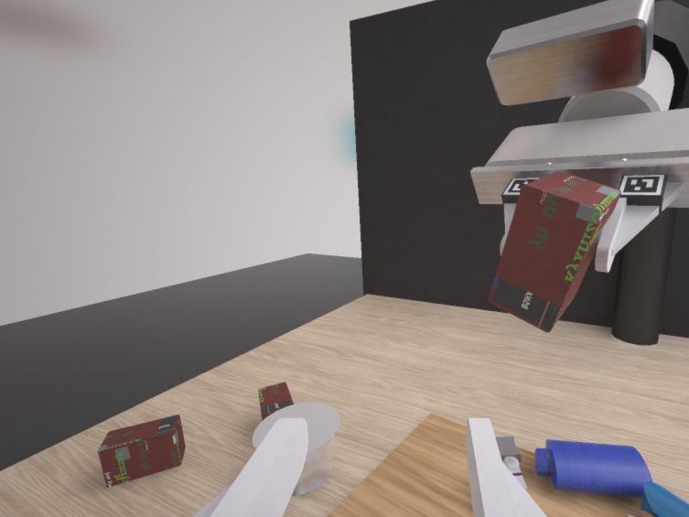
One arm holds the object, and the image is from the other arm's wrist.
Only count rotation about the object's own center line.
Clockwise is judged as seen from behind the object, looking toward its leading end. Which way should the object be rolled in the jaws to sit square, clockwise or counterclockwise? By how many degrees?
18° clockwise

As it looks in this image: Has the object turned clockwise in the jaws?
Yes
